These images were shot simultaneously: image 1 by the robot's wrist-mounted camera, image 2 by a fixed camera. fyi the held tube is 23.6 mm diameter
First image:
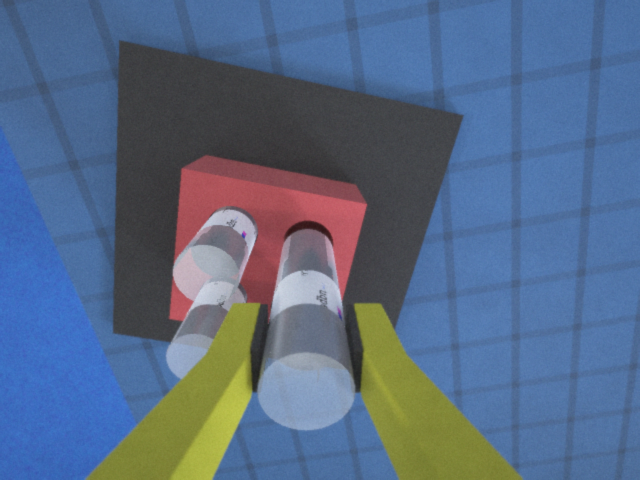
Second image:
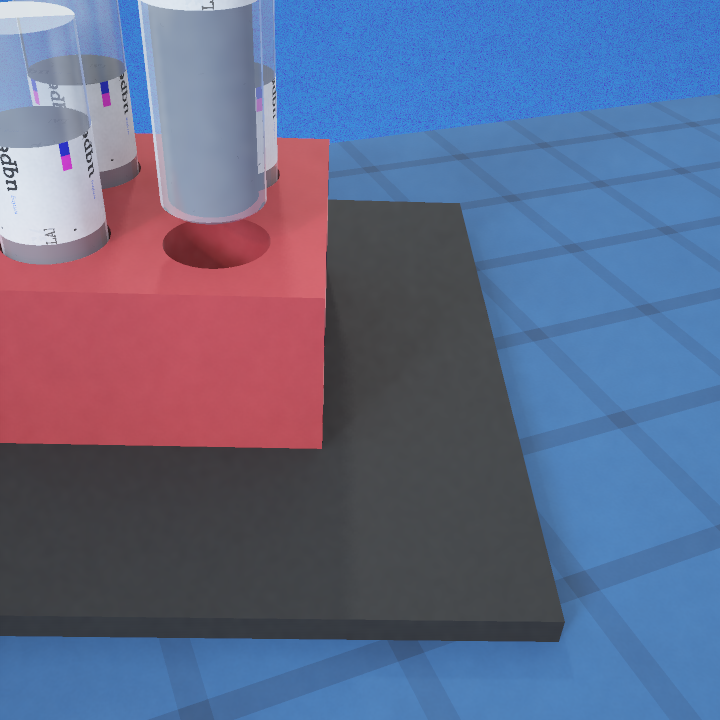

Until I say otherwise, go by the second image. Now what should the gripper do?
It's lined up and straight, so push it straight in.
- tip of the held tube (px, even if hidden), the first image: (307, 252)
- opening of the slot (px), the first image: (307, 244)
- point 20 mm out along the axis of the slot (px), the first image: (308, 261)
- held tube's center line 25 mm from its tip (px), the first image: (307, 276)
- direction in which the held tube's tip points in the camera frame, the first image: [-0.01, -0.35, 0.94]
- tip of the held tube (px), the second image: (214, 202)
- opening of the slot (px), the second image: (217, 241)
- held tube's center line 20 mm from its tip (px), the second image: (208, 115)
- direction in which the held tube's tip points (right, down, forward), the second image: [-0.04, 0.80, 0.60]
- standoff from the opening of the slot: 10 mm
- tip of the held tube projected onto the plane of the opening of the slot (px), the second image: (217, 241)
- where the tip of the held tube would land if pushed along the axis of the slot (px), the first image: (307, 244)
